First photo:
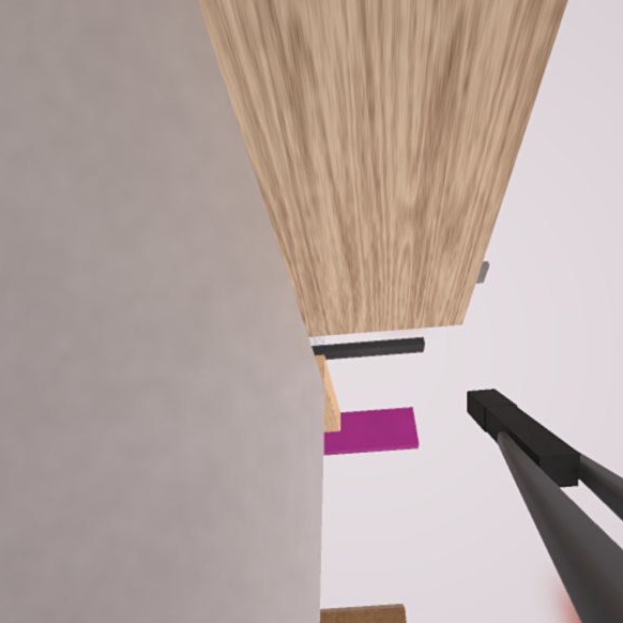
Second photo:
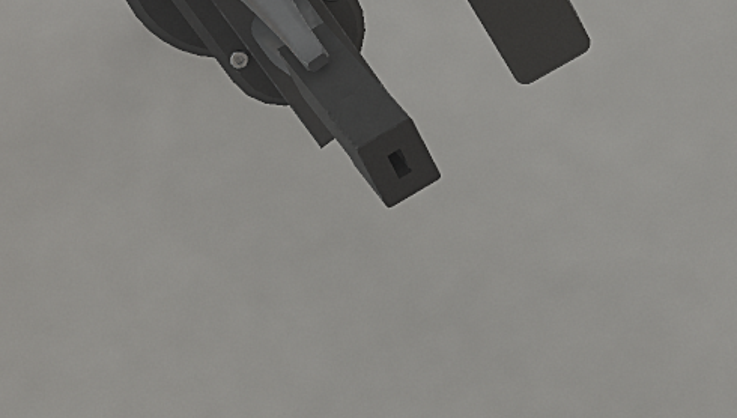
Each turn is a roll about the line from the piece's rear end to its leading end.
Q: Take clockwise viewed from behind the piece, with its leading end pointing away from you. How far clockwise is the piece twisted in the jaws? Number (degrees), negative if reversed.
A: -7
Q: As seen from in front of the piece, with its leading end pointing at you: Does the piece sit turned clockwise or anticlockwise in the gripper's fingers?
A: clockwise
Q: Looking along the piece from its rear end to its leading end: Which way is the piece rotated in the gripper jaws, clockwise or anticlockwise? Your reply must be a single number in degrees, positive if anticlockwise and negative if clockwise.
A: 7
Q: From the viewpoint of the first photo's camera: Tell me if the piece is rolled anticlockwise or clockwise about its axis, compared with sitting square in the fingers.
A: anticlockwise
